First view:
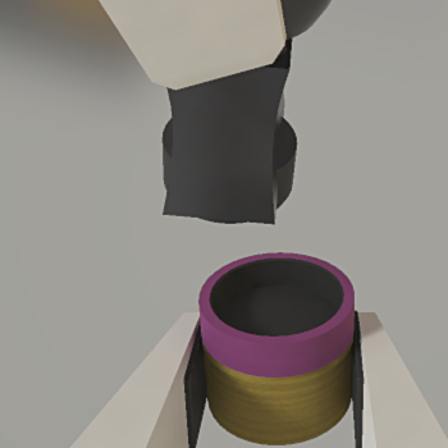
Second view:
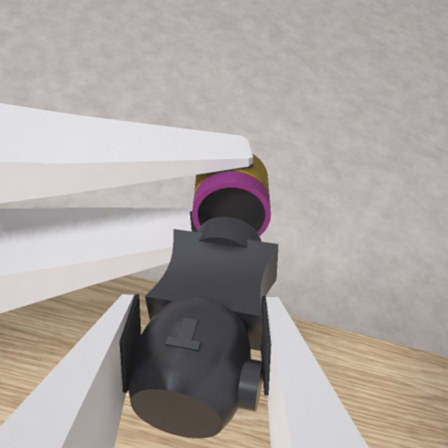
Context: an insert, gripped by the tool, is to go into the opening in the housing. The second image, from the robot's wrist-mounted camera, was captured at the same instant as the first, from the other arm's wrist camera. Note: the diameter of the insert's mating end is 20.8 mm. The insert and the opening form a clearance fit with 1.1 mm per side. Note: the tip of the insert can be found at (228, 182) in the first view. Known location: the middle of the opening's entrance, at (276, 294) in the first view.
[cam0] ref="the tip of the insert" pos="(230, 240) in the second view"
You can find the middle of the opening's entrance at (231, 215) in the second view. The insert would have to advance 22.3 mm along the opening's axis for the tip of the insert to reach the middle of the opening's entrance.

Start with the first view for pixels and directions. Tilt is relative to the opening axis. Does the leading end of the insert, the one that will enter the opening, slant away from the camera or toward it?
away
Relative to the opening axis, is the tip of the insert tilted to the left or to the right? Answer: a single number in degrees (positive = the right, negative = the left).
-5
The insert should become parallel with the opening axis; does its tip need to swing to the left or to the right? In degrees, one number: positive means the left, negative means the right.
-5
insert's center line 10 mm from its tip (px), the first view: (230, 132)
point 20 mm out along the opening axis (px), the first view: (273, 194)
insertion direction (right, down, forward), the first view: [0.00, 0.88, 0.48]
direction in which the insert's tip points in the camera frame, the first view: [-0.11, 0.75, 0.65]
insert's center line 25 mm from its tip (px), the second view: (210, 304)
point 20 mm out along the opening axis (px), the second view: (231, 253)
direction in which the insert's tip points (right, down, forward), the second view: [0.22, -0.68, 0.70]
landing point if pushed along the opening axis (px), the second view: (230, 198)
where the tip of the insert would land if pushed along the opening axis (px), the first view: (235, 294)
